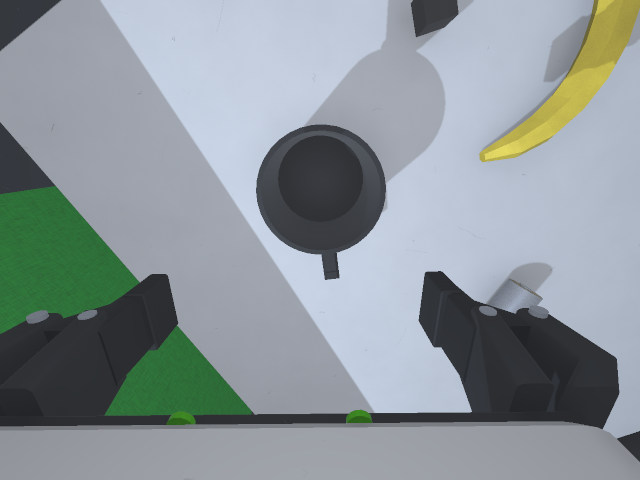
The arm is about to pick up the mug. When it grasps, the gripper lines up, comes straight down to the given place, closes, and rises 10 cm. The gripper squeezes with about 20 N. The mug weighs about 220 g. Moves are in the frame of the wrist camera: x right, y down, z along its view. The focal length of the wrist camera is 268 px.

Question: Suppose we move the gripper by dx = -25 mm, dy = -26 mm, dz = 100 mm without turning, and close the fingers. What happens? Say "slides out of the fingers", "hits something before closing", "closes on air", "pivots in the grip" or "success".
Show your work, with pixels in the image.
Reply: Open fingertips: (211, 239) and (342, 237)
Their height above the table: 57 mm
Way in: a finger hits the mug at (345, 244).
Answer: hits something before closing

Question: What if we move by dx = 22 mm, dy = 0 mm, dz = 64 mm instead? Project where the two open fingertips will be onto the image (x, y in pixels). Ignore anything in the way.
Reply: (260, 278) and (418, 276)

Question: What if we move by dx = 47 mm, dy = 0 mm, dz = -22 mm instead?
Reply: (278, 314) and (585, 311)

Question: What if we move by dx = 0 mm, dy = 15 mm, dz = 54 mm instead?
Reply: (221, 305) and (388, 303)

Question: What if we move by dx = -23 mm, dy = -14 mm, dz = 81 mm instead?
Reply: (203, 255) and (347, 254)

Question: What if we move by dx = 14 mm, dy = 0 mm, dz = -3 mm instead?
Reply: (204, 301) and (458, 298)

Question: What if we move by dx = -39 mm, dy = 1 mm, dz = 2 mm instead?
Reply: (85, 301) and (327, 299)

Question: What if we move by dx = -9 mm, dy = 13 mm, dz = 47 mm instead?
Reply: (202, 304) and (376, 302)
